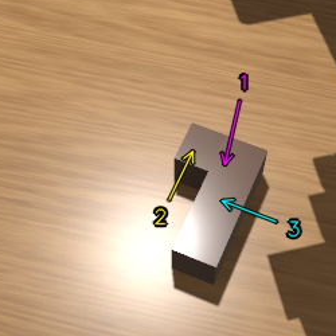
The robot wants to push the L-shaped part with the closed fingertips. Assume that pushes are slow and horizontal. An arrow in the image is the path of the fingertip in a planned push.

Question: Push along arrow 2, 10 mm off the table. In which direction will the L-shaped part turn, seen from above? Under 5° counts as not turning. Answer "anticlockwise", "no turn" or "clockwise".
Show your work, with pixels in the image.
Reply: The push goes from (169, 200) to (192, 151).
In the image, it goes mostly up.
The center of mass is at (215, 198).
The push's line passes left of the center of mass.
Pushing up, left of the center of mass, turns it clockwise.
Answer: clockwise
